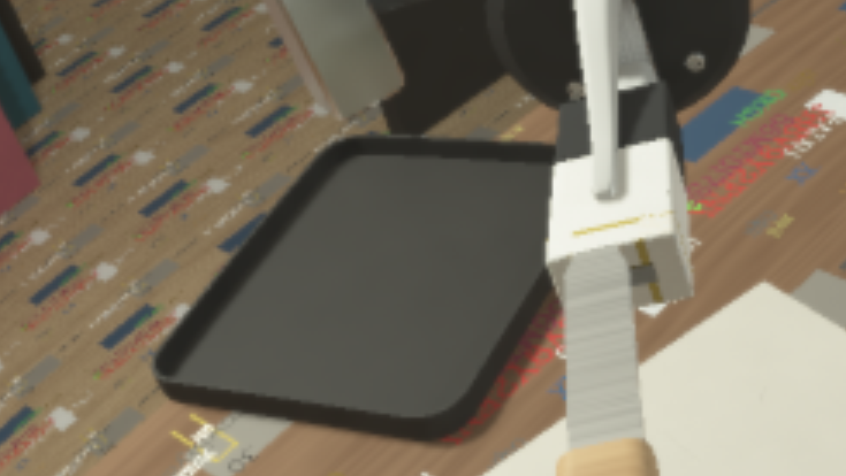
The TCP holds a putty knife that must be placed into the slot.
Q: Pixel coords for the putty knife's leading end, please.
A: (595, 250)
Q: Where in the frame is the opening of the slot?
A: (620, 279)
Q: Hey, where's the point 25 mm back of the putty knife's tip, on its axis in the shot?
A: (599, 329)
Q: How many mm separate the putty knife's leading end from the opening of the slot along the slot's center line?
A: 2.7 mm
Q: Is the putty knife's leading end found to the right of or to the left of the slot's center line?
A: Left
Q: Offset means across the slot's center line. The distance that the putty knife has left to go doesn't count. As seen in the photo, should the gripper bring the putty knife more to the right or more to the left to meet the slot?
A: It should bring it more to the right.
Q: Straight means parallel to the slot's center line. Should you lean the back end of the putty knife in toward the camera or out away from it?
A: away
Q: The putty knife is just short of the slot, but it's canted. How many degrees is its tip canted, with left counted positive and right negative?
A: +2.8°
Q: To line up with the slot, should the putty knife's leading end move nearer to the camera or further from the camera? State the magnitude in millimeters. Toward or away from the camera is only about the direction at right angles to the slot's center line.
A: 8.3 mm further
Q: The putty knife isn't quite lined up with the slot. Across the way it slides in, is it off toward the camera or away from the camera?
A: toward
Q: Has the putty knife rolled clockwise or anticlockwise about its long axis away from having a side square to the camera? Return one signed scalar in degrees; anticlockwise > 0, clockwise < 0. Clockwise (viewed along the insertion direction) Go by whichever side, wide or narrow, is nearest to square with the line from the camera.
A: 12.2
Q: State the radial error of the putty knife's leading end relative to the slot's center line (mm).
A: 9.6
